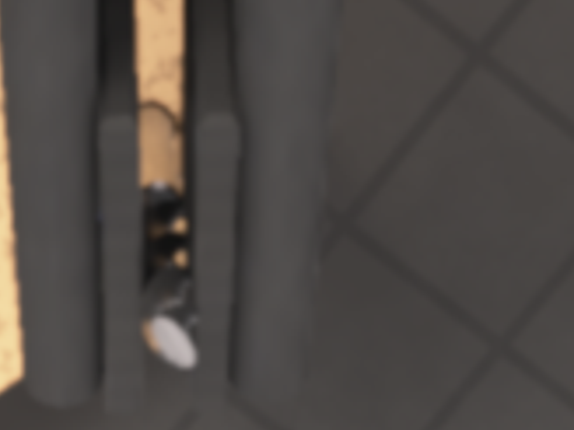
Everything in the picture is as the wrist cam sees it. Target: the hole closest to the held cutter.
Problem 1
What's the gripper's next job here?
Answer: It's lined up and straight, so push it straight in.
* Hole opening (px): (152, 128)
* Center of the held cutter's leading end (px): (149, 128)
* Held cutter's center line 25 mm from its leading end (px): (158, 206)
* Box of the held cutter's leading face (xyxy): [127, 105, 172, 150]
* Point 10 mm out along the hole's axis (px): (156, 156)
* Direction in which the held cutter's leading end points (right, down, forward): [-0.01, -0.43, 0.90]
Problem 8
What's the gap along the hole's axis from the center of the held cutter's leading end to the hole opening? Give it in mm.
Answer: Unclear when looking along the axis: roughly 0 to 12 mm. A look from the side would help.
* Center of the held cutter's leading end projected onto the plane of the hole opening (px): (149, 128)
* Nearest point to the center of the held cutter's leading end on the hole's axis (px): (152, 128)
